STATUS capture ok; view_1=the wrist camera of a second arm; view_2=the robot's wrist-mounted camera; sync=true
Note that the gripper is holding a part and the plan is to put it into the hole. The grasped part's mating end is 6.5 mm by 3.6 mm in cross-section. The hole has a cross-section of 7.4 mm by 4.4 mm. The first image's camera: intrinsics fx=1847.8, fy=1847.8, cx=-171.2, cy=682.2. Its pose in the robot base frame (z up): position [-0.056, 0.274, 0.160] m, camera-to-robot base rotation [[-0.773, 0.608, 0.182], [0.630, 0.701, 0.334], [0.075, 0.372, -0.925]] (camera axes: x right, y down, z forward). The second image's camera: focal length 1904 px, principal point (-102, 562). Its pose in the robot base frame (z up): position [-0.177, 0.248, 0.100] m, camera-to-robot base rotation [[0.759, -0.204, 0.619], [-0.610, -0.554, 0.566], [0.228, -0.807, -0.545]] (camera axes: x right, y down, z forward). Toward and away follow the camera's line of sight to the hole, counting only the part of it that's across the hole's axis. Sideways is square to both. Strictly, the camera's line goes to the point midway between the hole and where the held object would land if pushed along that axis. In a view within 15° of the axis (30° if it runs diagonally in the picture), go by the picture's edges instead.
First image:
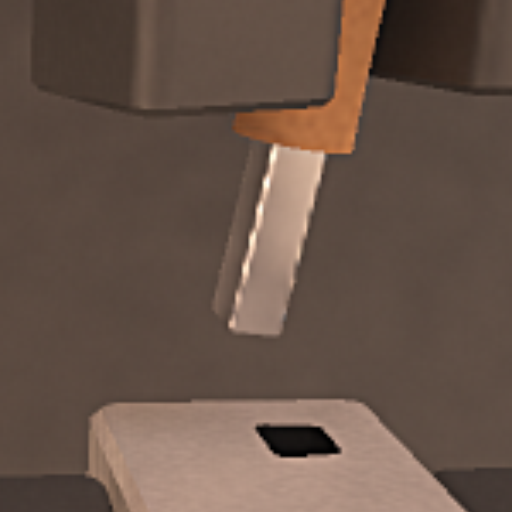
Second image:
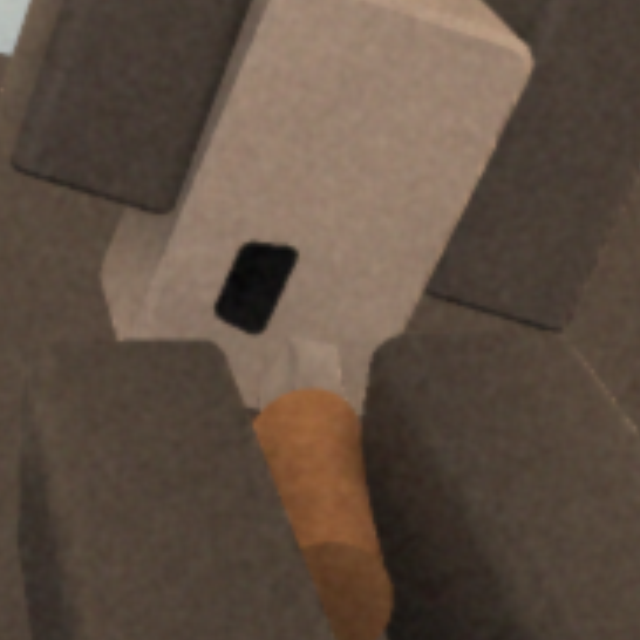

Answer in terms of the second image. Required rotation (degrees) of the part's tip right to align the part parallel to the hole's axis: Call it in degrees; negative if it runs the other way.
-7
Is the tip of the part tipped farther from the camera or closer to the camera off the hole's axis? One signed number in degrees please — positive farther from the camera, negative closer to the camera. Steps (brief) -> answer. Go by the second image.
Tip at (295, 376)
30 mm back along its center line: (320, 580)
If it were straight, that would be at (399, 608)
The difference has a component of 52.1 px closer to the camera
At about 14.15 px/mm, that's 52.1 / 14.15 = 3.7 mm
Its rear end leans asin(3.7 / 30) = 7° that way, so its tip points farther from the camera
Answer: 7
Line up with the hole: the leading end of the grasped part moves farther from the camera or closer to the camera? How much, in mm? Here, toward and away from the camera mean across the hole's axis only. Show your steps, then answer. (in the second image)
The second image: tip at (295, 376), hole at (254, 286)
The first image: tip at (246, 323), hole at (297, 440)
Let g be the gap along the axis, d the offset away from the second image's camera, and s the offset to the right in the second image
s ≈ 0.1 mm
In the second image it looks 7.1 mm out along the axis: 0.44 g + 0.9 d = 7.1
In the first image it looks 7.2 mm out along the axis: 0.96 g + 0.15 d - 0.24 s = 7.2
Solving: g = 6.8 mm, d = 4.6 mm
Answer: Closer, 4.6 mm
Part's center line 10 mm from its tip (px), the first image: (285, 166)
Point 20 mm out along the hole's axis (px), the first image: (326, 117)
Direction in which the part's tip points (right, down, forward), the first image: [-0.15, 0.90, 0.41]
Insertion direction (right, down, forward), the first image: [0.02, 0.91, 0.41]
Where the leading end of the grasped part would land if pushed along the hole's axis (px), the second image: (277, 335)
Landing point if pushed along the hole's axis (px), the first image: (238, 426)
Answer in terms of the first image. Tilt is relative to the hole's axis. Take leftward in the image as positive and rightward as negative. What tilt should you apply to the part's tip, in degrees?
-9°
